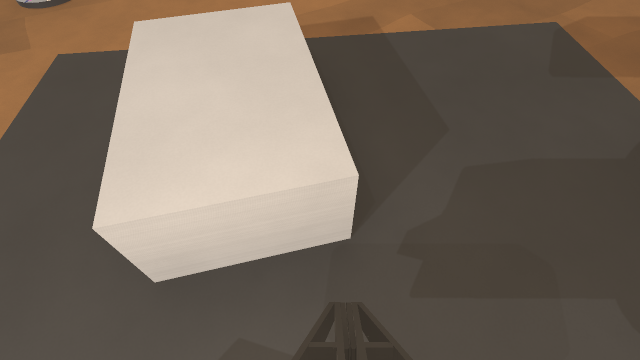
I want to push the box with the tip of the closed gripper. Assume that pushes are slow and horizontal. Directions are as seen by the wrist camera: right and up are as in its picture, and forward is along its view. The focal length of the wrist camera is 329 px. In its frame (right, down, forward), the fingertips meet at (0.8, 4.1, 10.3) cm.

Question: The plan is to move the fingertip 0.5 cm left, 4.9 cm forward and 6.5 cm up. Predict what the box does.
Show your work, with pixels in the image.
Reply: The push goes from (345, 310) to (326, 129).
In the image, it goes mostly up.
The center of mass is at (232, 120). Projected to the push's height, it's at (231, 115).
The push's line passes right of the center of mass.
Pushing up, right of the center of mass, turns it counterclockwise.
Answer: It slides, and turns counterclockwise by about 20° (seen from above).
